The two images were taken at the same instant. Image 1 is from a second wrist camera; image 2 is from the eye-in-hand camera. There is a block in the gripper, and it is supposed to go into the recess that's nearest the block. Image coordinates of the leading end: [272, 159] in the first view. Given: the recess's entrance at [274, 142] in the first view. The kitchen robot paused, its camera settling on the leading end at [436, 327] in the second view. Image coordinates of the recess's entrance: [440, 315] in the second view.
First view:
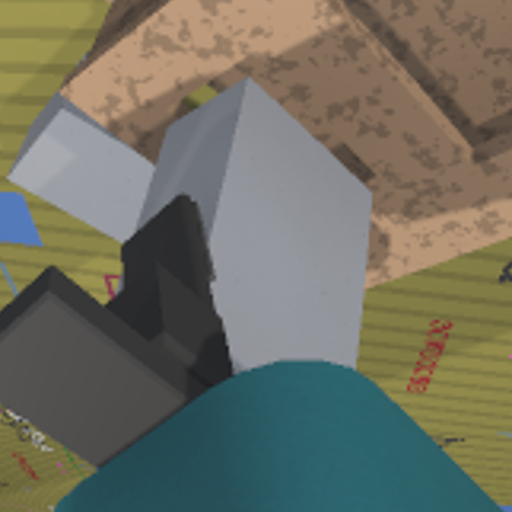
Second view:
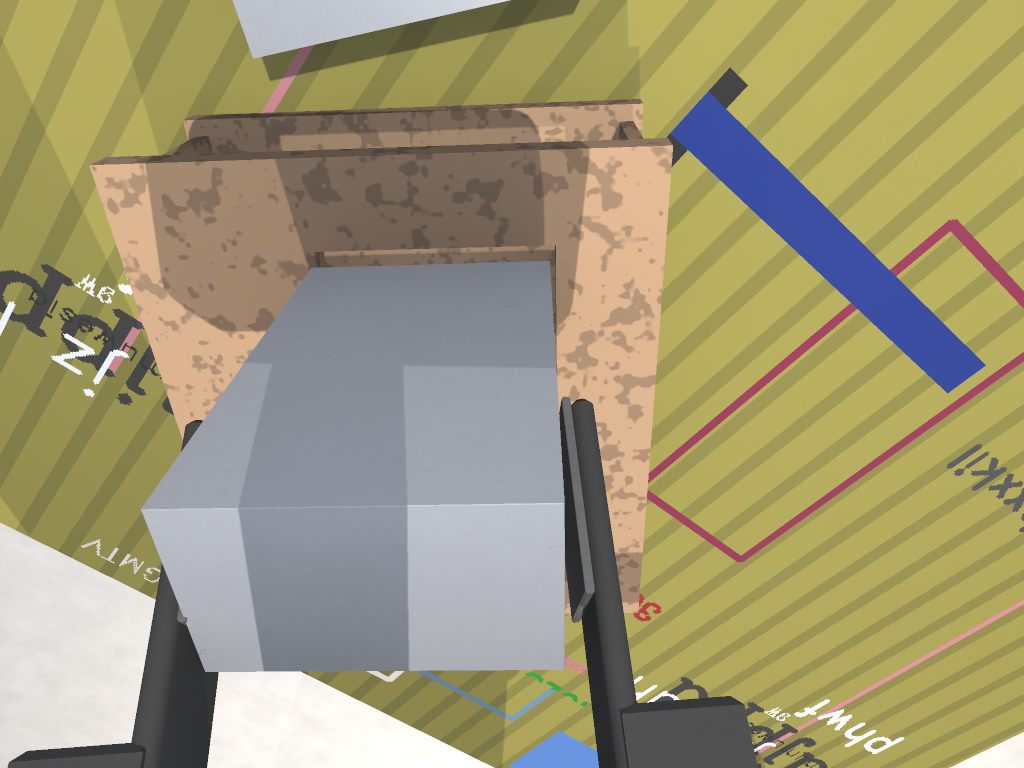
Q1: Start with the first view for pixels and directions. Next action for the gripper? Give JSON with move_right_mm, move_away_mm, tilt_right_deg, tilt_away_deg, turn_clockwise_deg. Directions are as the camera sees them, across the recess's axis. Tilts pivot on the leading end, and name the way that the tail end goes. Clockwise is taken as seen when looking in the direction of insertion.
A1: {"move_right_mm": -0.2, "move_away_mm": -0.1, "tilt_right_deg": 0, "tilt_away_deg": 0, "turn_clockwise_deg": 0}
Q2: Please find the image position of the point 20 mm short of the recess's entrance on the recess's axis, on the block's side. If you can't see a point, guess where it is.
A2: [262, 209]
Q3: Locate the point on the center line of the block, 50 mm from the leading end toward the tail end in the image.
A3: [233, 353]
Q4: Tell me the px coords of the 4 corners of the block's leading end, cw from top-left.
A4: [168, 126], [248, 75], [372, 193], [291, 228]
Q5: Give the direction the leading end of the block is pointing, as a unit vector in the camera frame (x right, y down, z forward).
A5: [0.25, -0.80, 0.54]
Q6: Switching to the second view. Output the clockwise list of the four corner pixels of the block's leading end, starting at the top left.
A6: [311, 267], [549, 260], [551, 382], [334, 387]
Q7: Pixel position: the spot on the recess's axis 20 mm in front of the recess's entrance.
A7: [427, 366]
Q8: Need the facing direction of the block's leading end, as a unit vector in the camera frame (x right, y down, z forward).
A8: [0.02, -0.51, 0.86]
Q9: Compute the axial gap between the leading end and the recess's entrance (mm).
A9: 5.2 mm
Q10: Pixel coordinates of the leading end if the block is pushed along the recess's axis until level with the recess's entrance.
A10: [439, 315]
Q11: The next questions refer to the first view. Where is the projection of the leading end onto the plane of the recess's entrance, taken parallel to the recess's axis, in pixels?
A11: [275, 143]
